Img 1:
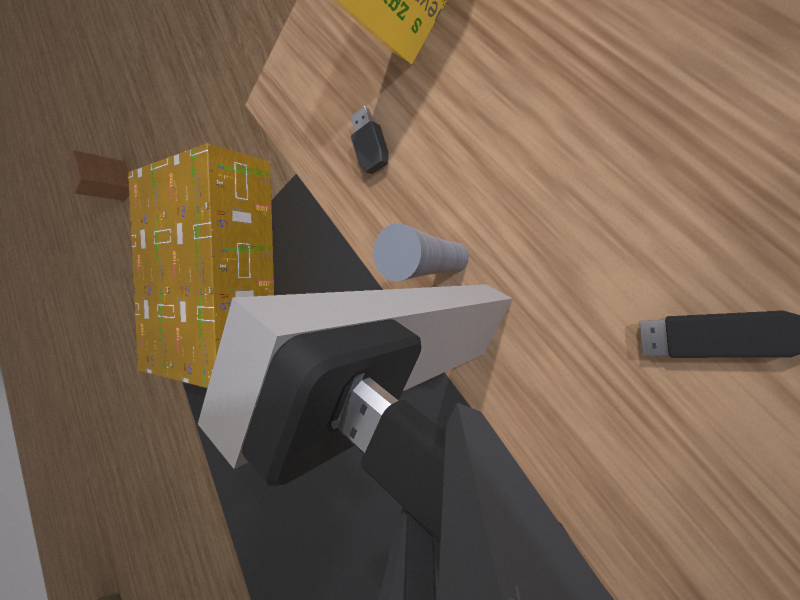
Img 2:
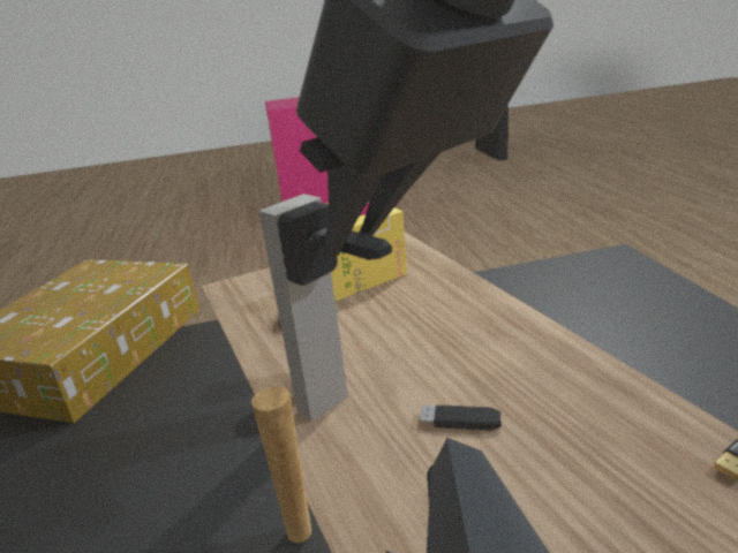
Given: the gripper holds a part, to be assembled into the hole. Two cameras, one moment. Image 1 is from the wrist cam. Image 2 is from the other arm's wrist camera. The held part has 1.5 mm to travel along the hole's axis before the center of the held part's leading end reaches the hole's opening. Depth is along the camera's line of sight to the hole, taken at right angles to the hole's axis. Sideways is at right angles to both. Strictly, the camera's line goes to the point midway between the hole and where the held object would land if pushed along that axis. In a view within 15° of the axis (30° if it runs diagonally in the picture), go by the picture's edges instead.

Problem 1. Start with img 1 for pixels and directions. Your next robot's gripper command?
It's lined up and straight, so slide it straight in.
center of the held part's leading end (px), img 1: [351, 405]
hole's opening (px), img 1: [346, 402]
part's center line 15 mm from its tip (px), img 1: [403, 451]
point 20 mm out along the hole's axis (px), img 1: [416, 464]
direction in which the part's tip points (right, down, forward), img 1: [-0.75, -0.47, 0.46]
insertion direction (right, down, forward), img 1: [-0.75, -0.47, 0.46]
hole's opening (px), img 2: [318, 233]
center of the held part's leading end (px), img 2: [320, 233]
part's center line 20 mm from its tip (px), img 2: [345, 240]
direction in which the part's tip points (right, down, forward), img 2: [-0.72, -0.24, 0.65]
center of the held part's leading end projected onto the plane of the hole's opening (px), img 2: [319, 233]
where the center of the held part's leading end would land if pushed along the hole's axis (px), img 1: [346, 401]
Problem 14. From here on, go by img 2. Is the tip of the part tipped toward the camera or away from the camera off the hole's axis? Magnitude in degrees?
0°
